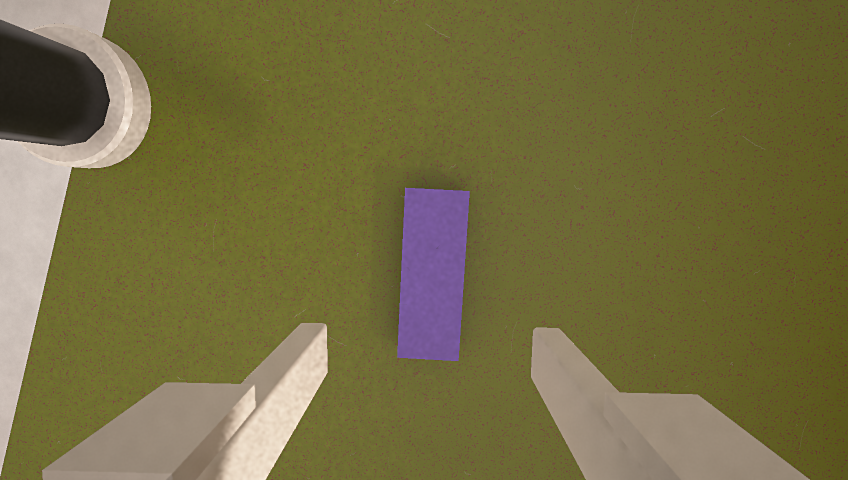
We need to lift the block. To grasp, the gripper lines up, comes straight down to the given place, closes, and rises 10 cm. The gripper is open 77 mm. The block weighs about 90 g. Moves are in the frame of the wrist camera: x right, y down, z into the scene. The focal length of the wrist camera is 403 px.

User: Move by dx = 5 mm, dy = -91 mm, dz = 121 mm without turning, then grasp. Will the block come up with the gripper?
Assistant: No.

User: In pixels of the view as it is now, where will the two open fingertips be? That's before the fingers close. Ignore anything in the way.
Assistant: (377, 167) and (490, 168)
